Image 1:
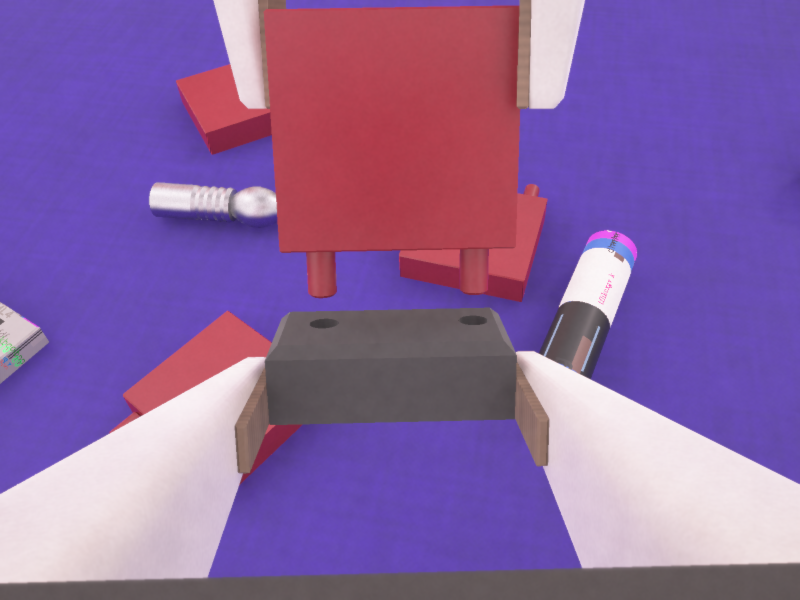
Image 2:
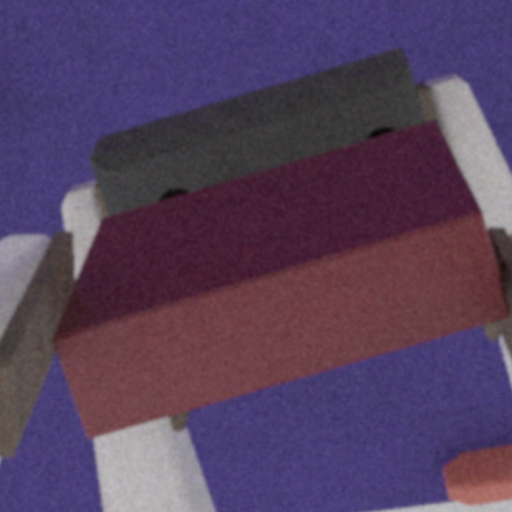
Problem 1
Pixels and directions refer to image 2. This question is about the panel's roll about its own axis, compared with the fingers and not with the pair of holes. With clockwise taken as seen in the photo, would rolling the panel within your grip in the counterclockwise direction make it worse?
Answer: Yes
